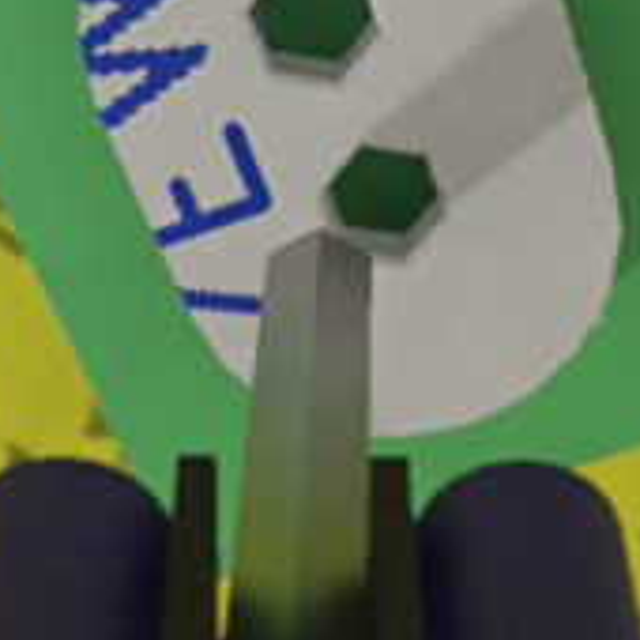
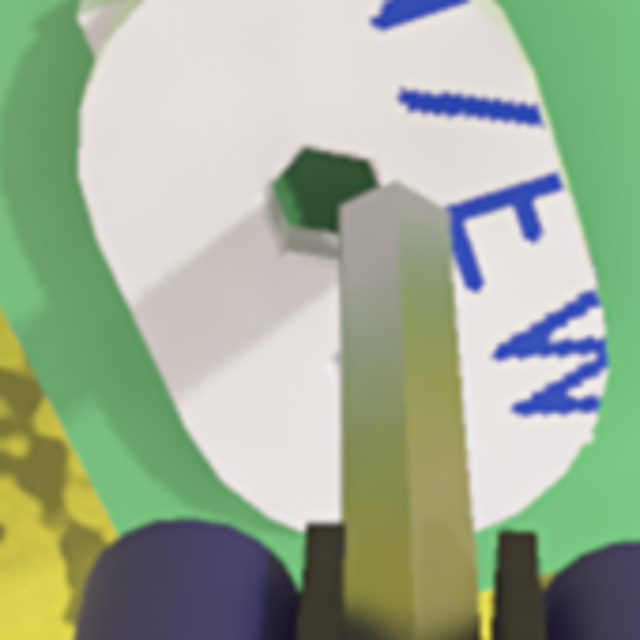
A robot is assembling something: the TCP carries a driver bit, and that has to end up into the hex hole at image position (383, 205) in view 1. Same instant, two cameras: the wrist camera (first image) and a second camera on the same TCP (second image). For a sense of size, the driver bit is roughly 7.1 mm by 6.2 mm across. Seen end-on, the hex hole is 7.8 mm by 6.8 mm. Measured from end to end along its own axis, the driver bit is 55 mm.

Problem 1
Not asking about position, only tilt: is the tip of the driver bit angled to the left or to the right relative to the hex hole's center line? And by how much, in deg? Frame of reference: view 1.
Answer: 1° right
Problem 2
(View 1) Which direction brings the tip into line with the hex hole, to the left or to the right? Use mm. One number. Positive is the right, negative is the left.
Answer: 3.9
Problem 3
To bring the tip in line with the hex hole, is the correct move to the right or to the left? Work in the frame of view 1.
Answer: Right
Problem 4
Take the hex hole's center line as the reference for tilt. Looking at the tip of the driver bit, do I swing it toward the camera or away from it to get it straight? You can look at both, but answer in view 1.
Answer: Toward
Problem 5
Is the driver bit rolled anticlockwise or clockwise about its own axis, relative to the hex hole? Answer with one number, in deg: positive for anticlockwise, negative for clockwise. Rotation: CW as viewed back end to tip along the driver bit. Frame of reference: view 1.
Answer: -22
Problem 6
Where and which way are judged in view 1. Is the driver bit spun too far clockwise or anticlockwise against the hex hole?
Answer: clockwise
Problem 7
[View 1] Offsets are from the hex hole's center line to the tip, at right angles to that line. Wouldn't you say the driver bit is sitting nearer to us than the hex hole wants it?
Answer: No
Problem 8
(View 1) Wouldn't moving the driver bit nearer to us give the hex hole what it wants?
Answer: Yes
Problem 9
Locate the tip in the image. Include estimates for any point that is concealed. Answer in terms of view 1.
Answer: (319, 281)
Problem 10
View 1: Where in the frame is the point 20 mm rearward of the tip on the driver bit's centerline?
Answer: (309, 435)
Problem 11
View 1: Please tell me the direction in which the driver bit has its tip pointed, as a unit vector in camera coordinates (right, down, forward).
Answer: [0.01, -0.58, 0.82]
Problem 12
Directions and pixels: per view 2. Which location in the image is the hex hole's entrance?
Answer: (327, 208)
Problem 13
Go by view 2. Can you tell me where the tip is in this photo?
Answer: (393, 233)
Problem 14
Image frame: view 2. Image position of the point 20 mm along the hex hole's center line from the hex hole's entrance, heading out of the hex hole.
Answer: (320, 377)
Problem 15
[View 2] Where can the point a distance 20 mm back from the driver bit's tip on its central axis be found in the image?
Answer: (400, 428)
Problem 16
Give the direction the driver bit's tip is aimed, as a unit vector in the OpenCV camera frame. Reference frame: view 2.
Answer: [-0.05, -0.69, 0.72]
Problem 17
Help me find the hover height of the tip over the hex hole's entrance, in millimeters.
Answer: 6.7
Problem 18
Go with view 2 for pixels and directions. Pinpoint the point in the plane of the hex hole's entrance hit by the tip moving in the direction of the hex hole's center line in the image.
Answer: (392, 181)
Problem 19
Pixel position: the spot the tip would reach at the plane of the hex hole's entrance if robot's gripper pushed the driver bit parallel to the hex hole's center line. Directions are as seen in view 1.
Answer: (320, 233)
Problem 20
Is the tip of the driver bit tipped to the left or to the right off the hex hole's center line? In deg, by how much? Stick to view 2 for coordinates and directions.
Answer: 1° left
